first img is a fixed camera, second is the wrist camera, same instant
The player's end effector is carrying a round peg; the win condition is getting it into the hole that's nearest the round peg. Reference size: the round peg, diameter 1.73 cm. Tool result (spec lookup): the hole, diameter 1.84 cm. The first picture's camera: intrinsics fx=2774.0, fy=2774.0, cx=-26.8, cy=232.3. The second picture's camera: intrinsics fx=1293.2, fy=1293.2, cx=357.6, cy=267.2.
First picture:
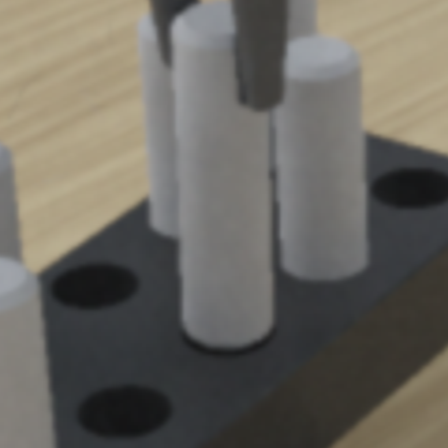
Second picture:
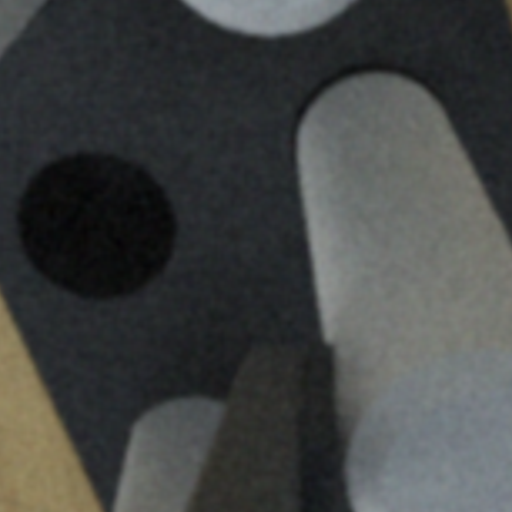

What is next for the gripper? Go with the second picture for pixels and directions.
Tilt the round peg's back end 3 deg left, pivoting on its tip. Then push it straight in.

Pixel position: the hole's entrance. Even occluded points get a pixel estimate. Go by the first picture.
[228, 331]

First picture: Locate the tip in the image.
[228, 329]

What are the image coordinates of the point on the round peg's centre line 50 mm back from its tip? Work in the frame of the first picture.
[221, 107]

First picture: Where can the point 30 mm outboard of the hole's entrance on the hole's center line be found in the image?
[220, 198]

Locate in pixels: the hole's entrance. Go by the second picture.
[372, 141]

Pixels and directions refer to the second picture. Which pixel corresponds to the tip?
[372, 142]

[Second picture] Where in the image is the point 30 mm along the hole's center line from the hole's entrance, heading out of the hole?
[389, 244]

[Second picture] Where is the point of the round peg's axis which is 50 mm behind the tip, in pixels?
[438, 347]

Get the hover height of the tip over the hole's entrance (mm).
0.5 mm

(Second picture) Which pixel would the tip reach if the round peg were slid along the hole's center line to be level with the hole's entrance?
[372, 141]

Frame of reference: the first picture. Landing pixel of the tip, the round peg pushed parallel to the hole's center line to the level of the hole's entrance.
[228, 331]
